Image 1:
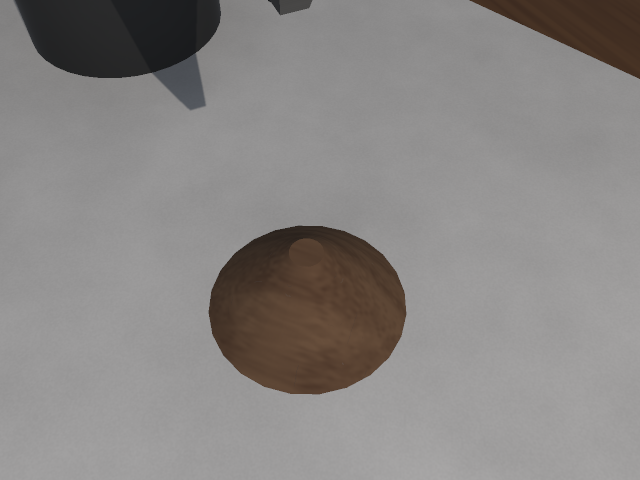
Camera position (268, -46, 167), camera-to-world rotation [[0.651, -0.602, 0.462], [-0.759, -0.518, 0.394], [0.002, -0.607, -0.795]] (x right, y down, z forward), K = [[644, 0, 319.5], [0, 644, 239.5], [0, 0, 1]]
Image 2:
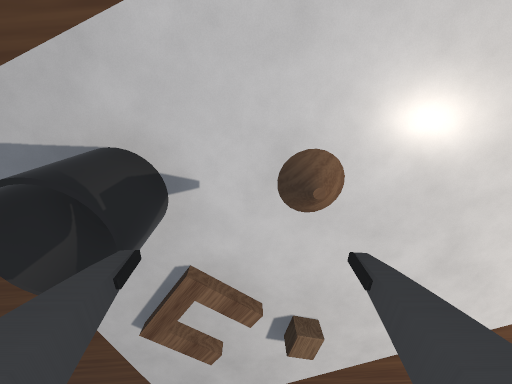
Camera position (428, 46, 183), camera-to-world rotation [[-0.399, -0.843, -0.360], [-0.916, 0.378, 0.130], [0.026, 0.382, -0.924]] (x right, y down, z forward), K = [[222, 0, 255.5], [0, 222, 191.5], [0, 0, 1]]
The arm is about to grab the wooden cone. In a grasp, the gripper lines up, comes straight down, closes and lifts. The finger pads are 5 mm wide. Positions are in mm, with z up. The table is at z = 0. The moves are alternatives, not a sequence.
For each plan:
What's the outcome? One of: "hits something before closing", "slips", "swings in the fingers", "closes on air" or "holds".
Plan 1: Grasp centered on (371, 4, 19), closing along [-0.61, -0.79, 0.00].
closes on air
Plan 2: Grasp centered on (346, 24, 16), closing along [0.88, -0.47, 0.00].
slips
